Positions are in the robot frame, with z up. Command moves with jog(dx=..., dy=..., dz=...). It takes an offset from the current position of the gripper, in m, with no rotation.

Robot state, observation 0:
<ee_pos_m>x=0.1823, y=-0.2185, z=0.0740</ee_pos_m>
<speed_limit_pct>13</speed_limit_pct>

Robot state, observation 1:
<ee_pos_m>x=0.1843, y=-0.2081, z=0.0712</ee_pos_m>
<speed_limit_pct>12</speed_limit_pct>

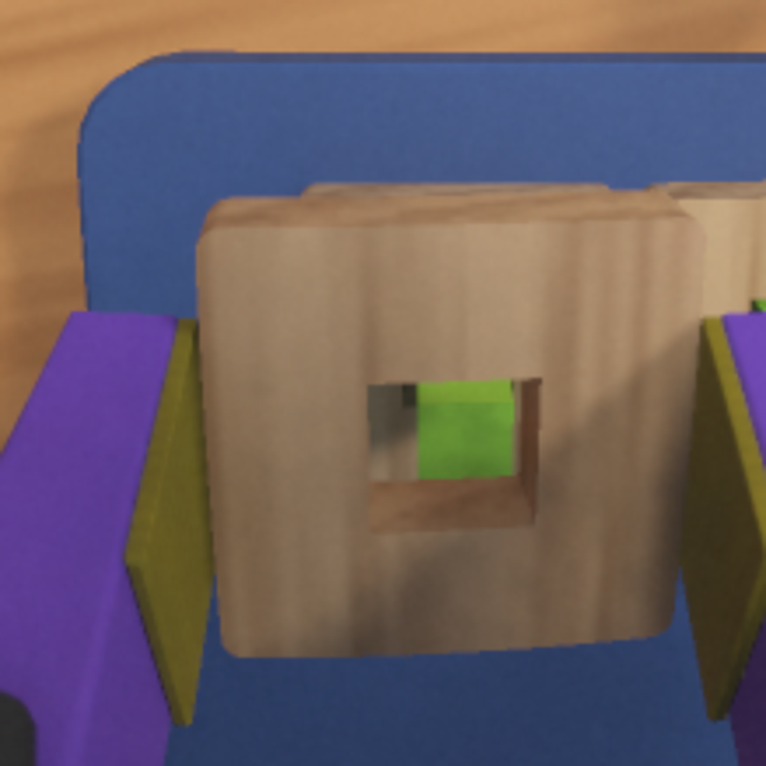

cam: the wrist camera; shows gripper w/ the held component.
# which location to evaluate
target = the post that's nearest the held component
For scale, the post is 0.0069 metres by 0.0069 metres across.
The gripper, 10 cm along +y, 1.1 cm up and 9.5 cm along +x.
jog(dx=0.0950, dy=0.1000, dz=0.0110)
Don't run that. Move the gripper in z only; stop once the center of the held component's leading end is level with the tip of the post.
jog(dx=0.0000, dy=0.0000, dz=-0.0114)
